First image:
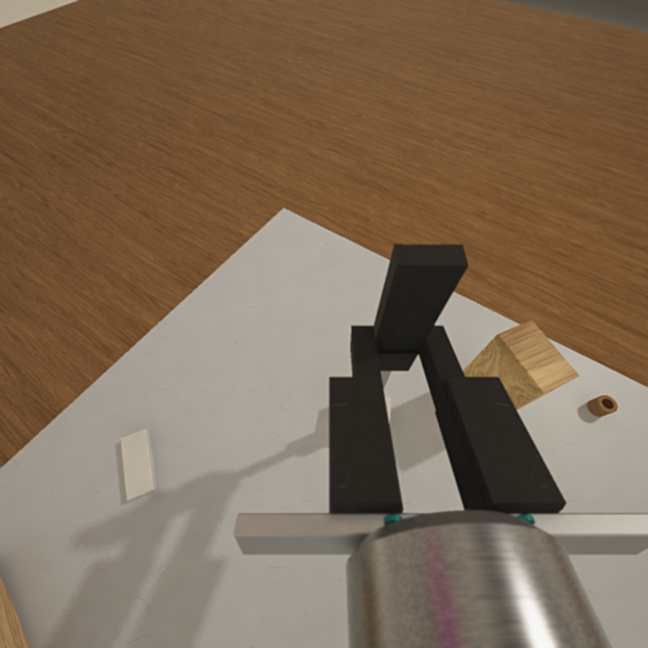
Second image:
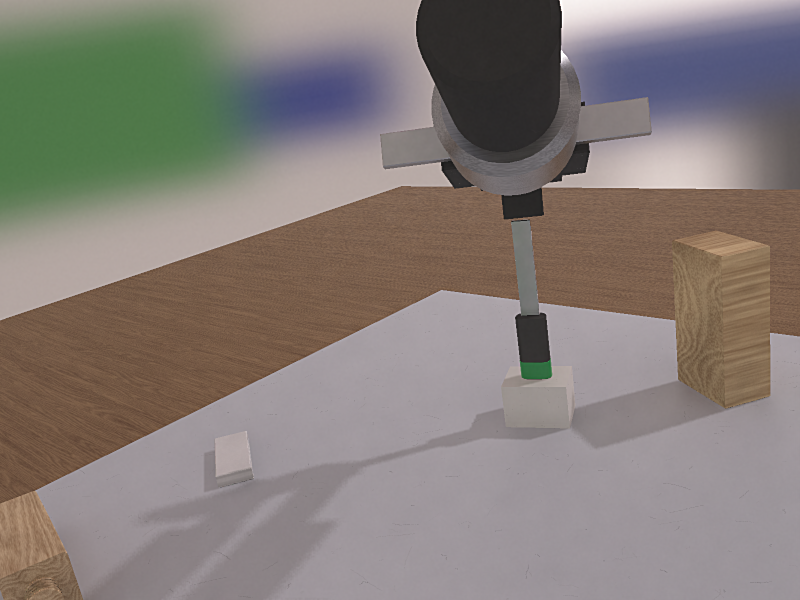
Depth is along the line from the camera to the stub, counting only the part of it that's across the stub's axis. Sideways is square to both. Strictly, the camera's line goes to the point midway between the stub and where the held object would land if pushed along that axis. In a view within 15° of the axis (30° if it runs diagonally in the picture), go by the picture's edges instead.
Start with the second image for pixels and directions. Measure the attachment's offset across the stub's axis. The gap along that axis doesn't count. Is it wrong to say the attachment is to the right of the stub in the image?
No
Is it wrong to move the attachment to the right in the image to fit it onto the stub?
Yes
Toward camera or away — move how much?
1.8 mm toward the camera.
